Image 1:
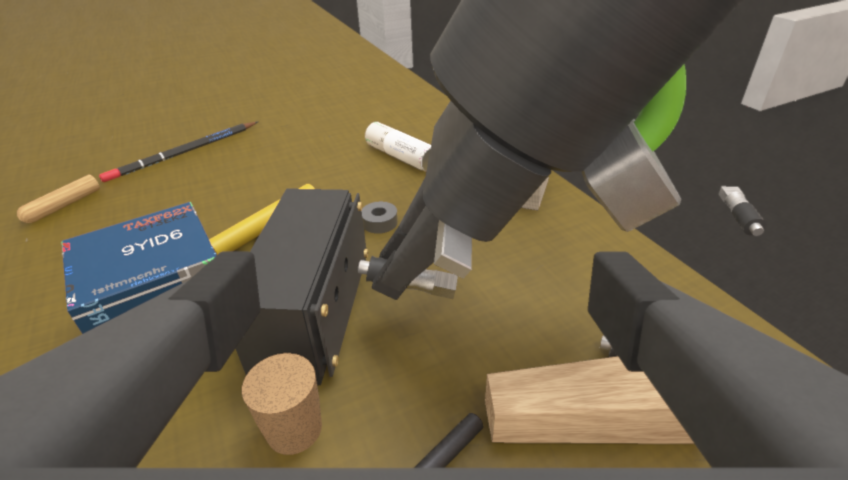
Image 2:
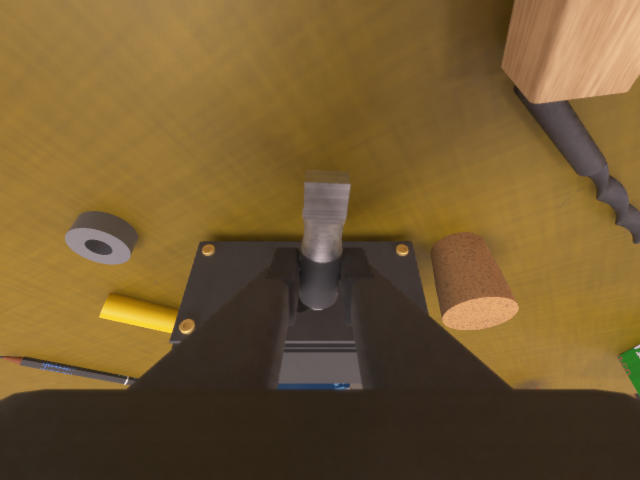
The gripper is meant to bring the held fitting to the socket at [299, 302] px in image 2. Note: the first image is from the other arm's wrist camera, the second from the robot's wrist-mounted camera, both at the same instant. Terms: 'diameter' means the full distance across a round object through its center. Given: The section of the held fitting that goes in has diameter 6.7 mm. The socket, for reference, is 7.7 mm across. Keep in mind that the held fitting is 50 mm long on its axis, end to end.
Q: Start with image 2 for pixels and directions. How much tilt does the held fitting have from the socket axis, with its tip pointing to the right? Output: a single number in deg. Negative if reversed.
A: -4

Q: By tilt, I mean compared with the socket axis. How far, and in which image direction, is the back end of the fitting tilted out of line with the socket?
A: 4° to the right
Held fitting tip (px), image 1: [359, 266]
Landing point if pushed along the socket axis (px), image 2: [317, 314]
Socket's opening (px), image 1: [346, 264]
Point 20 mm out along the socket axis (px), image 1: [383, 266]
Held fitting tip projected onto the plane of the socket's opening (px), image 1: [342, 265]
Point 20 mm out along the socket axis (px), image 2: [296, 273]

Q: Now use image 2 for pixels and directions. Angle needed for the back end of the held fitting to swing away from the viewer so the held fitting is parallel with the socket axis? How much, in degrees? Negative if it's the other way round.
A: -10
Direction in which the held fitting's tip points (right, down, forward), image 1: [-0.98, -0.21, 0.02]
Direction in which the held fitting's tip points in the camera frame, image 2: [-0.06, 0.77, 0.64]

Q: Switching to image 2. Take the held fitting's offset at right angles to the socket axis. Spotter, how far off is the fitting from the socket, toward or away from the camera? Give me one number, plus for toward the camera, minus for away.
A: +6 mm

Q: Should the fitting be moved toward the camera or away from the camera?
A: away from the camera
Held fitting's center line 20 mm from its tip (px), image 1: [398, 274]
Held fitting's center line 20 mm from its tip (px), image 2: [320, 261]
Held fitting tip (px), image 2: [317, 302]
